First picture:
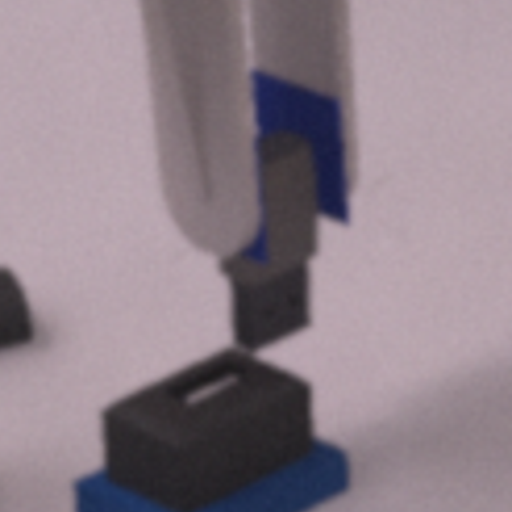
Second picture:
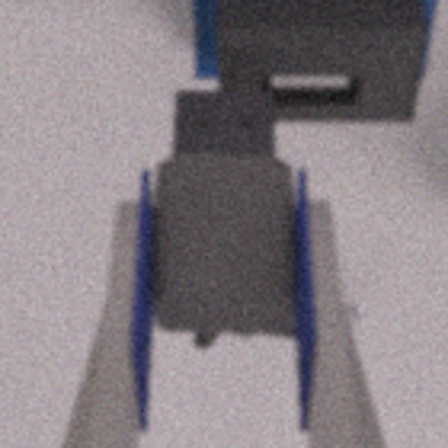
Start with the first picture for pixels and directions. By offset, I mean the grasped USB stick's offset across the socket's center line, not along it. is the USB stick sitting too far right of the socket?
yes
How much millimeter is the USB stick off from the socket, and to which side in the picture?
9.7 mm to the right
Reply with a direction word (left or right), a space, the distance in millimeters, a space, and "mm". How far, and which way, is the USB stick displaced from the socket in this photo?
right 9.7 mm
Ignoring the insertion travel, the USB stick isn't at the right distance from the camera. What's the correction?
Bring it closer to the camera.
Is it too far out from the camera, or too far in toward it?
Too far out from the camera, 5.4 mm.
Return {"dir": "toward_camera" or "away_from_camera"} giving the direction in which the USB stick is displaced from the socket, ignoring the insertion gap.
{"dir": "away_from_camera"}
